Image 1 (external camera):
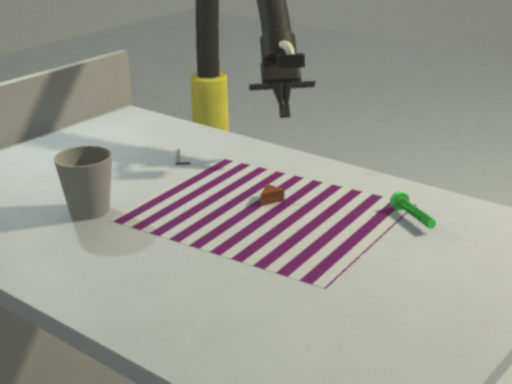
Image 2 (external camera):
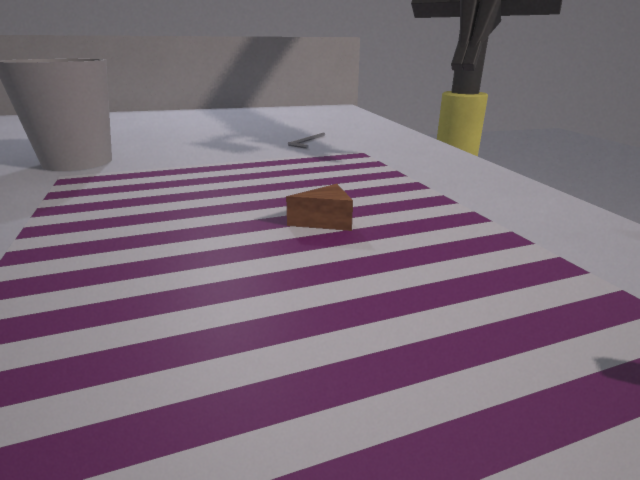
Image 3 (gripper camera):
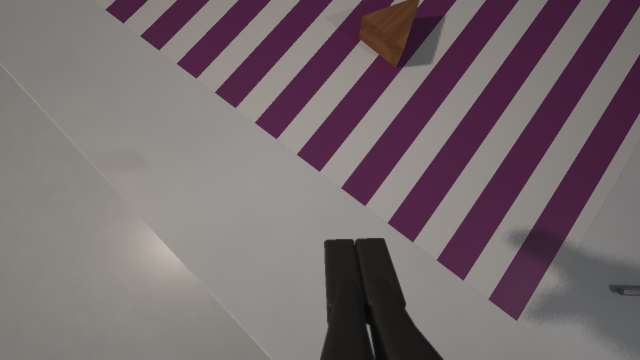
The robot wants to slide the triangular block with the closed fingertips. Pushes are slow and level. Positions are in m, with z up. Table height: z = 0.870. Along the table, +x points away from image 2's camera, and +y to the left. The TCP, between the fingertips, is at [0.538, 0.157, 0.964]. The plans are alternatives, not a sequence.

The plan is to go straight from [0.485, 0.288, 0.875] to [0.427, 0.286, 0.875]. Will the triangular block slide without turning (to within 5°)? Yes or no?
No

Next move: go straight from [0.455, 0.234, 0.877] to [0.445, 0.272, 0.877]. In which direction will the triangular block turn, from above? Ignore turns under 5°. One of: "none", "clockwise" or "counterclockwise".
counterclockwise

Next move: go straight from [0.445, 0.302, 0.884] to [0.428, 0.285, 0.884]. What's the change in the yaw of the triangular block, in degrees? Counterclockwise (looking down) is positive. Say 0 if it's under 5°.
36

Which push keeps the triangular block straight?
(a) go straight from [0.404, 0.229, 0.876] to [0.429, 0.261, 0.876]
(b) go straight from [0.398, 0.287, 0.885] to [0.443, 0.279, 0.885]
(a)

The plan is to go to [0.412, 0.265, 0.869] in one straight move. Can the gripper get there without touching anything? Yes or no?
No
